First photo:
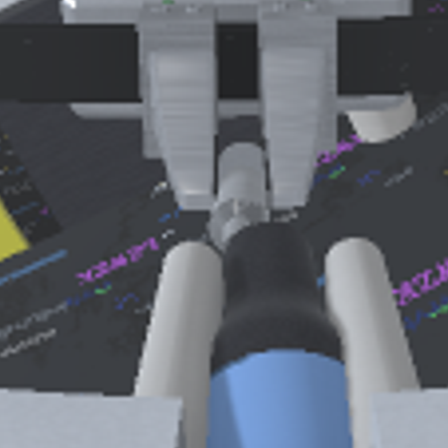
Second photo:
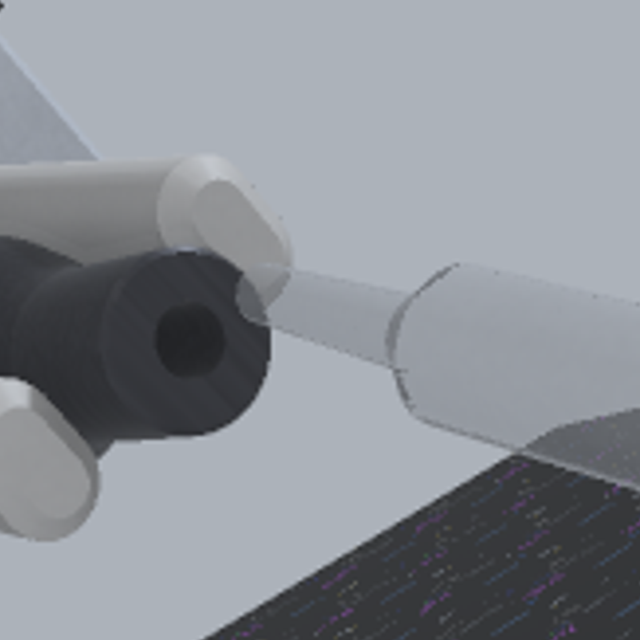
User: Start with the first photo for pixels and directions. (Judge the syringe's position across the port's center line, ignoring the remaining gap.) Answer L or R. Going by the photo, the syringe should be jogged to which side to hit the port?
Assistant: R
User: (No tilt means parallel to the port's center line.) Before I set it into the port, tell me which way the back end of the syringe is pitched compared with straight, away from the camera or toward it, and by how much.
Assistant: Away from the camera by 21°
